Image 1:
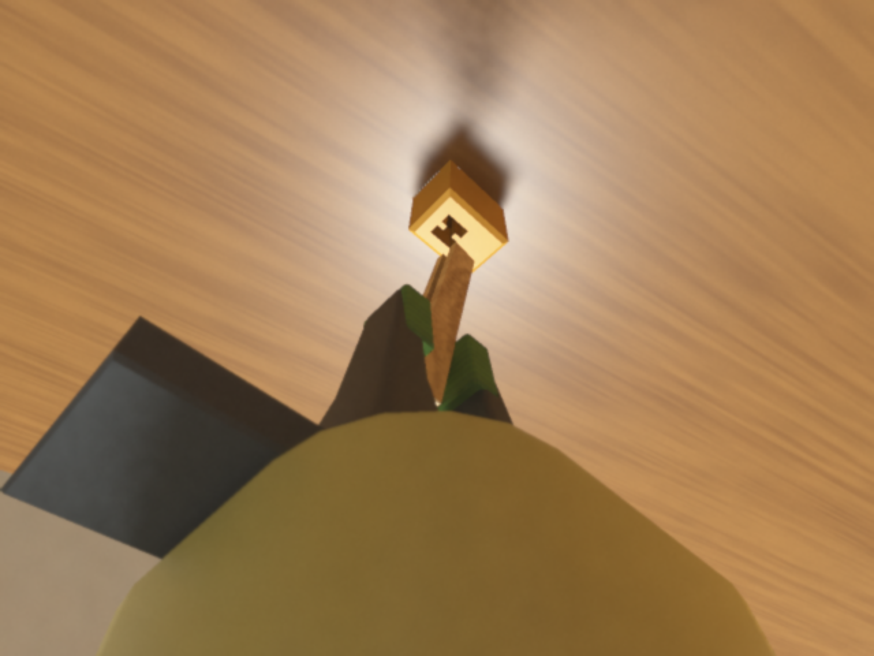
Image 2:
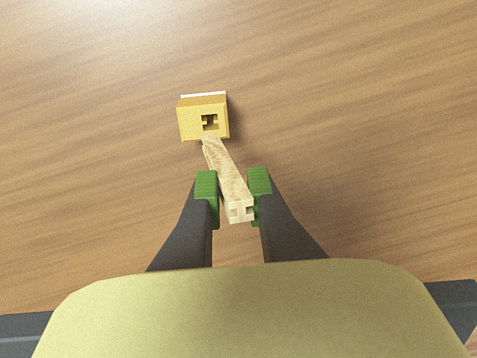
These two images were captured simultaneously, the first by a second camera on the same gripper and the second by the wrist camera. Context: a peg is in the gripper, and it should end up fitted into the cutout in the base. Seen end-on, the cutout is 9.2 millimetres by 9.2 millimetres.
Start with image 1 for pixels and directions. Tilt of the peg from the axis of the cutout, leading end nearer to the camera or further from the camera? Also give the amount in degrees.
Further, 7°
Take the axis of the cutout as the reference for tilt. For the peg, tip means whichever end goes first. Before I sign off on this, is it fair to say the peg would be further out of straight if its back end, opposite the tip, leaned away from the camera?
No
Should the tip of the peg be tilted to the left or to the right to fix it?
The tip should be tilted to the left.
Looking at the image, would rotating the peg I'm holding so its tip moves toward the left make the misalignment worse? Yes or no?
No
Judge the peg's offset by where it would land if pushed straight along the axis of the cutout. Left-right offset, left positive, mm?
-2 mm
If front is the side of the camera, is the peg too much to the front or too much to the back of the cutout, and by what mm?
Too much to the front, 2 mm.
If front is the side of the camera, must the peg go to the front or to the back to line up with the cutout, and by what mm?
To the back, 2 mm.
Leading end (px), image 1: (456, 259)
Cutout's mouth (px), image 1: (449, 231)
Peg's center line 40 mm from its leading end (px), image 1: (434, 325)
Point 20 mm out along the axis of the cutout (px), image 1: (448, 262)
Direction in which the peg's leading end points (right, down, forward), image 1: [0.15, -0.50, 0.85]
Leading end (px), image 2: (209, 141)
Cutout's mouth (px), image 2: (210, 122)
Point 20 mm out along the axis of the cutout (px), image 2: (208, 133)
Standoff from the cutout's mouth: 22 mm
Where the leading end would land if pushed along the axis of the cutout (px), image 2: (210, 127)
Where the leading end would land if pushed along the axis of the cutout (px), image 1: (455, 225)
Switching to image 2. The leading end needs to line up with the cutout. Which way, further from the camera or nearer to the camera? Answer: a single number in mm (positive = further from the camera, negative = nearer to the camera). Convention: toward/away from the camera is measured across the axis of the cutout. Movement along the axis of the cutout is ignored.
-3
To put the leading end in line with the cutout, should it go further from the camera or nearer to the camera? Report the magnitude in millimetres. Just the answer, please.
Nearer, 3 mm
